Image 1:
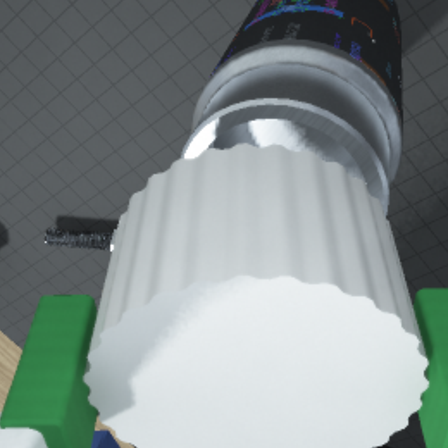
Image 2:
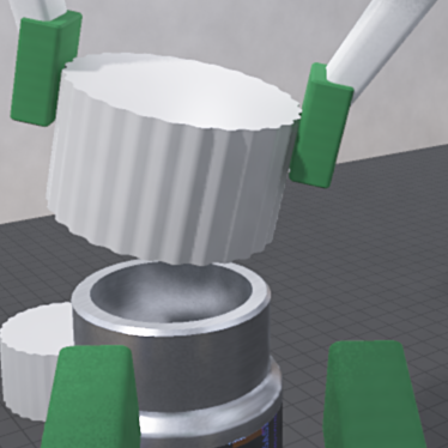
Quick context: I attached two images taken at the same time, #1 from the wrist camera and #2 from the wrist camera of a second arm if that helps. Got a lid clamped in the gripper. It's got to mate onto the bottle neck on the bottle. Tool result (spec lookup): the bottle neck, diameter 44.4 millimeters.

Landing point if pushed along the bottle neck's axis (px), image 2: (163, 289)
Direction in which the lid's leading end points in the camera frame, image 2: [-0.18, 0.92, 0.33]
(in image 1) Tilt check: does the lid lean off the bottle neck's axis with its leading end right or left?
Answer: Left
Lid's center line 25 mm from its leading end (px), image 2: (181, 101)
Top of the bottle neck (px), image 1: (278, 196)
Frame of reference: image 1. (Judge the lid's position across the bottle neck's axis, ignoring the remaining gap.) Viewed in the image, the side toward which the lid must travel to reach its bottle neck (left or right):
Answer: Right
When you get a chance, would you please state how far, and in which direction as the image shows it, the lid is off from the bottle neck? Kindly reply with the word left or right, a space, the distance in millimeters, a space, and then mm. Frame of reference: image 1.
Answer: left 1.7 mm
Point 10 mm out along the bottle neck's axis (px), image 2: (170, 246)
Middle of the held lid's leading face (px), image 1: (253, 254)
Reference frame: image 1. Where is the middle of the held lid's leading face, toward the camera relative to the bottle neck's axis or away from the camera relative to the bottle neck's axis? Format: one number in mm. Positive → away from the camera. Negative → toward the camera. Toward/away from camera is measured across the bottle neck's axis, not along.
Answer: 0.6
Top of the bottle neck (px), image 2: (171, 288)
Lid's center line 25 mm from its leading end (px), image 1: (255, 374)
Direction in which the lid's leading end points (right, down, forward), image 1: [0.00, -0.59, 0.81]
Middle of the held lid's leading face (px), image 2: (161, 209)
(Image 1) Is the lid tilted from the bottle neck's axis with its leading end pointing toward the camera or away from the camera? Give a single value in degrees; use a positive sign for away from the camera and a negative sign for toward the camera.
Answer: -3
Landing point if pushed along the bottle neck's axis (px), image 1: (270, 196)
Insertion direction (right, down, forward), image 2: [0.01, 0.97, 0.23]
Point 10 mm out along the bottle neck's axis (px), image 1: (270, 226)
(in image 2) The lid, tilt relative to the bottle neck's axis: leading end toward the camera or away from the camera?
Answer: Away
